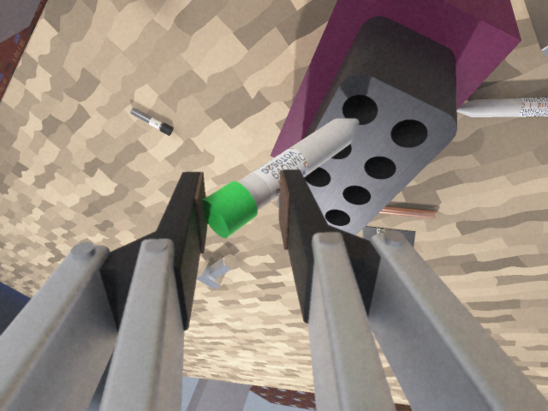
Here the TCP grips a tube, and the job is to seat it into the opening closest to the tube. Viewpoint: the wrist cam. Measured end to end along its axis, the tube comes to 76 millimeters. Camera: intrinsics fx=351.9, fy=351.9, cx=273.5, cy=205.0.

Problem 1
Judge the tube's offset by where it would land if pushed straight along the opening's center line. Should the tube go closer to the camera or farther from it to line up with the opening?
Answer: Closer
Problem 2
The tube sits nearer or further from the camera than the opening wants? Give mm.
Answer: Further, 3.5 mm.
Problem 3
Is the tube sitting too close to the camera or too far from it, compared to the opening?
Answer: Too far
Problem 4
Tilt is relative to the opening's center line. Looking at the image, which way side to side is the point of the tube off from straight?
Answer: Right
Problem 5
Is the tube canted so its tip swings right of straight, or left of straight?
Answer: Right
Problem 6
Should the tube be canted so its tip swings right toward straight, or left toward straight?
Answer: Left
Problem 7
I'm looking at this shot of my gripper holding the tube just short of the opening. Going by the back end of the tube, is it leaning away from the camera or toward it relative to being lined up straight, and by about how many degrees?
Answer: Toward the camera, 2°
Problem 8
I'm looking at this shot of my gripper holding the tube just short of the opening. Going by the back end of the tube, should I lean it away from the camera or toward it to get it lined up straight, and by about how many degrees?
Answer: Away from the camera, 2°
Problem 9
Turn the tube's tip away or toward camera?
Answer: toward
